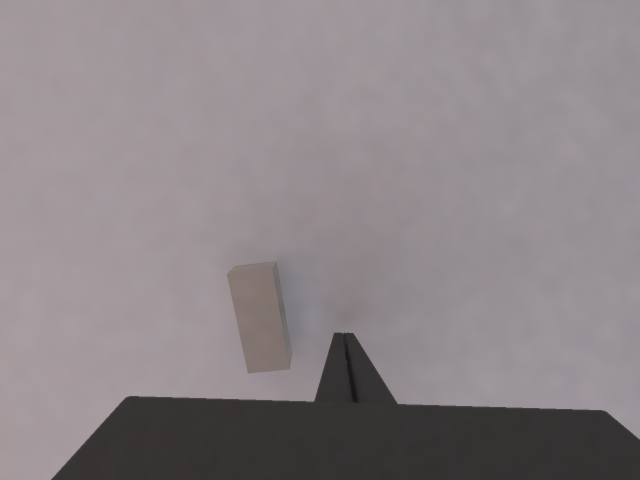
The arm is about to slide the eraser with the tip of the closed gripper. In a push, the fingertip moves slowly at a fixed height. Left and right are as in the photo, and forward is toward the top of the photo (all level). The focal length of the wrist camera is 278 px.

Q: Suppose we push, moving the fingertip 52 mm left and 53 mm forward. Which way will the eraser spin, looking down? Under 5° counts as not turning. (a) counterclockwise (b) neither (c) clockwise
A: a
